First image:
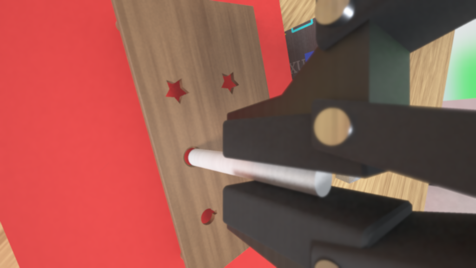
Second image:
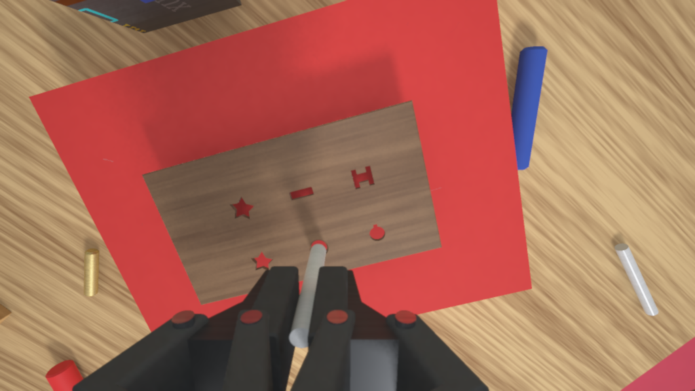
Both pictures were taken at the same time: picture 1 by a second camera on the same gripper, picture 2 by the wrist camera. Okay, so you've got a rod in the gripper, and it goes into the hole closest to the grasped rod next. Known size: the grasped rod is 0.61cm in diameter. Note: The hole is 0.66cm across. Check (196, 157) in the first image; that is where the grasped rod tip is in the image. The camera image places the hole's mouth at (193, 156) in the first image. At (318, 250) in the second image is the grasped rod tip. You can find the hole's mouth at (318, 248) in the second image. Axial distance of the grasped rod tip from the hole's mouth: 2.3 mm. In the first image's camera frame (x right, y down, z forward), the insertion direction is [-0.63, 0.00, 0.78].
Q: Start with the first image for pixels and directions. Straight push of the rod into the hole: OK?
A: Yes. It's lined up and straight, so guide it straight in.
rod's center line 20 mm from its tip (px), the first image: (228, 162)
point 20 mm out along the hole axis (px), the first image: (224, 162)
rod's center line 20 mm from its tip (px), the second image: (313, 276)
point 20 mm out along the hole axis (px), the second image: (314, 273)
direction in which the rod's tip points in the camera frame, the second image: [0.00, -0.28, 0.96]
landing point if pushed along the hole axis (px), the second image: (318, 248)
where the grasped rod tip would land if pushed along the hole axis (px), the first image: (193, 156)
